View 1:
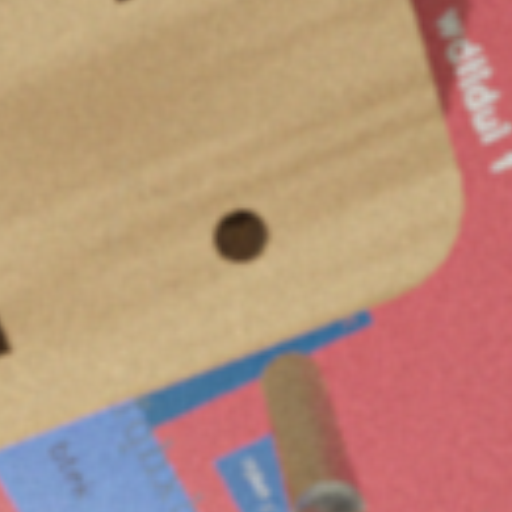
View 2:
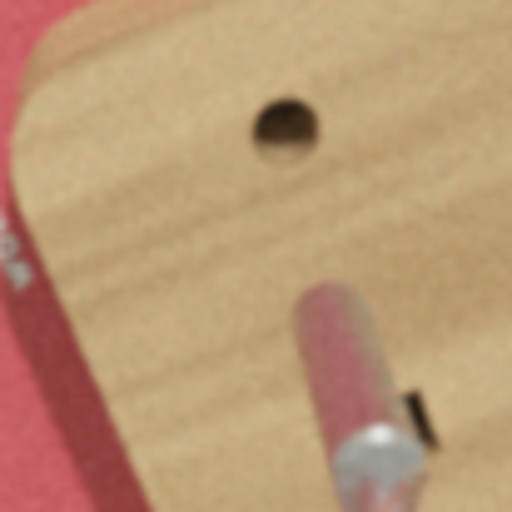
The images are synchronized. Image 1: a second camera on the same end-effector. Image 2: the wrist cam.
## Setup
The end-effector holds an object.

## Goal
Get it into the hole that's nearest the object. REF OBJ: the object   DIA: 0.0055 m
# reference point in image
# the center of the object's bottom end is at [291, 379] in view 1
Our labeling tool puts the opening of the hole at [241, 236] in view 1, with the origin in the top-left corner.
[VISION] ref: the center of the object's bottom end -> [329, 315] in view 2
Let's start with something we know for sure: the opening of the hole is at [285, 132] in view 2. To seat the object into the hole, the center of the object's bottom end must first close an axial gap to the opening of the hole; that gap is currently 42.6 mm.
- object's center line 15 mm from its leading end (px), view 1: [312, 454]
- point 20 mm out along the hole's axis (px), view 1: [257, 296]
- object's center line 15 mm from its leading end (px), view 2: [356, 402]
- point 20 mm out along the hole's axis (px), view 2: [308, 206]
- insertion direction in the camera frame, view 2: [0.01, -0.51, 0.86]
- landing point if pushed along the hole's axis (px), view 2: [275, 134]
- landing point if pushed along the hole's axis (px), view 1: [248, 235]
